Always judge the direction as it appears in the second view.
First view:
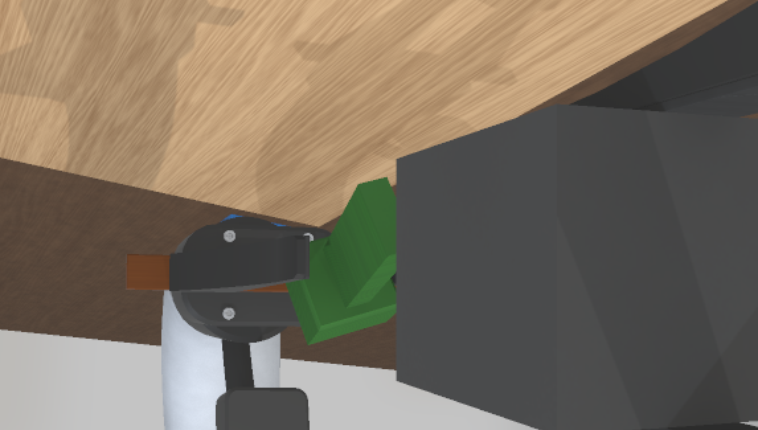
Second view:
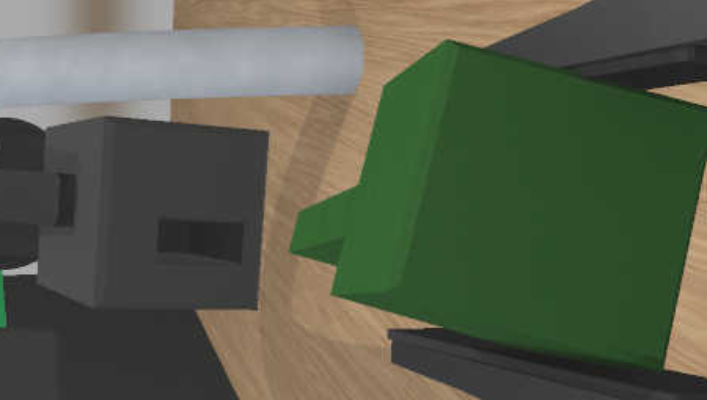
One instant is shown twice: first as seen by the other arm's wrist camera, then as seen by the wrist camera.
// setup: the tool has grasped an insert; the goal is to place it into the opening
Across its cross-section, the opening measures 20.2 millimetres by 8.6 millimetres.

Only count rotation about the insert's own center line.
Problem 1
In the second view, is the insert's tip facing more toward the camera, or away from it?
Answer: Away
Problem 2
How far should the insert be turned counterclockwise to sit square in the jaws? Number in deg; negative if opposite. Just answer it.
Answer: 15
